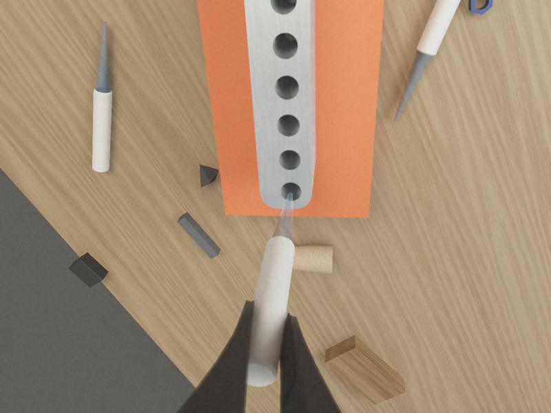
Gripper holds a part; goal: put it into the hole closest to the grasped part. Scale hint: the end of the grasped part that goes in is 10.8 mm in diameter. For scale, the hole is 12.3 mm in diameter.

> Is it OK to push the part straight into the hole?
Yes. It's lined up and straight, so guide it straight in.
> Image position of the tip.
(290, 194)
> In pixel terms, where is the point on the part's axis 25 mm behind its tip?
(286, 217)
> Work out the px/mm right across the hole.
1.7
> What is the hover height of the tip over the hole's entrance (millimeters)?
3.0
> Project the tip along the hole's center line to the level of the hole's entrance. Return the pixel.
(290, 191)
